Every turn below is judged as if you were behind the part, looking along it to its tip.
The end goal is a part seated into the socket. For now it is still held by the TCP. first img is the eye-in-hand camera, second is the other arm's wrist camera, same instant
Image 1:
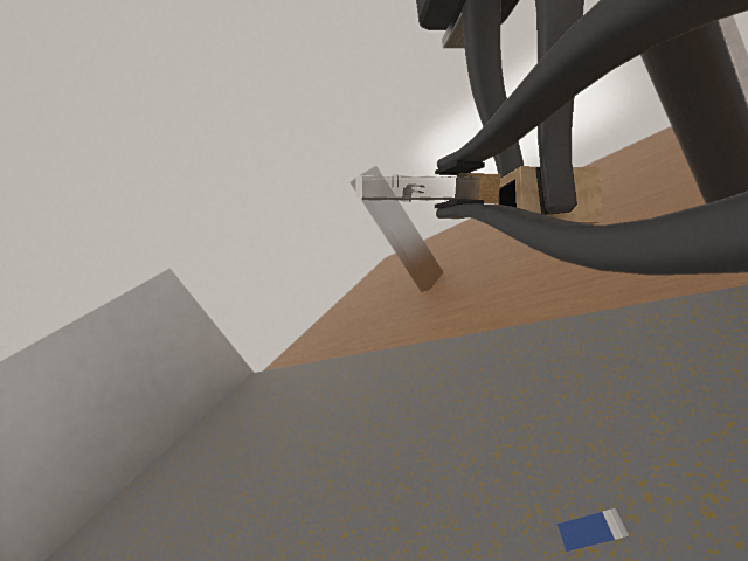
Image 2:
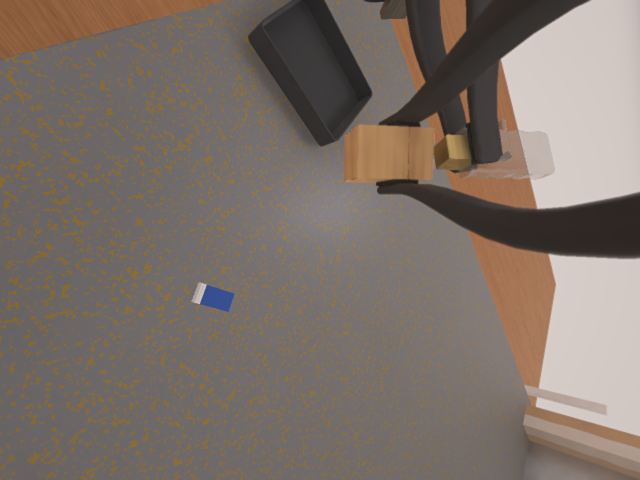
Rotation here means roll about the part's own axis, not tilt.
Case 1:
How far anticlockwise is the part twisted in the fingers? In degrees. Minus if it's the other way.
-10.1

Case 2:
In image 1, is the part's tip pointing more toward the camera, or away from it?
away
